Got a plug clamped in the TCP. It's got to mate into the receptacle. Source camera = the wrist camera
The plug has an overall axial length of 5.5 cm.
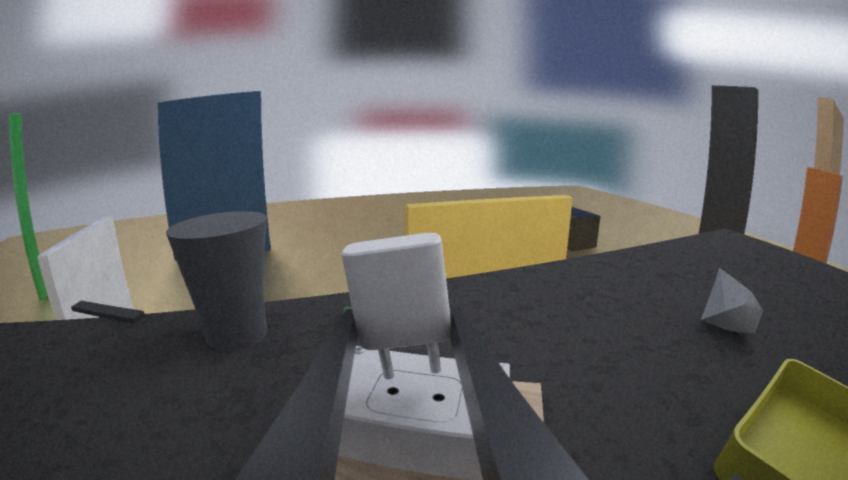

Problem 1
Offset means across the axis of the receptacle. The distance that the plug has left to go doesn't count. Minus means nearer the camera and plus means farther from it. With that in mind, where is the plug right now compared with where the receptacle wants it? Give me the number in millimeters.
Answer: +4 mm
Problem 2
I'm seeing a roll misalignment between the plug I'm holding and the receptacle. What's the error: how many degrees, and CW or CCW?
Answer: 15.5° CCW
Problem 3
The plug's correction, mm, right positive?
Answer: 1 mm
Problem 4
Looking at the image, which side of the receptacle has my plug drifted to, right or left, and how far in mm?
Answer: Left, 1 mm
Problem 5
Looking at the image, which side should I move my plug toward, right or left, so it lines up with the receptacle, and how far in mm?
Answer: Right, 1 mm
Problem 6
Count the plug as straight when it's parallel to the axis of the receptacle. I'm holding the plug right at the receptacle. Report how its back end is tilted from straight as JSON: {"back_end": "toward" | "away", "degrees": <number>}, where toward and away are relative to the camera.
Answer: {"back_end": "away", "degrees": 2.7}
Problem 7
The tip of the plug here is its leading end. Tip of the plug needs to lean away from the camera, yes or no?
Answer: Yes
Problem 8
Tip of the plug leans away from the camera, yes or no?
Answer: No
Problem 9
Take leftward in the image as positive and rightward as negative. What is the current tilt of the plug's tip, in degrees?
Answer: -7.4°
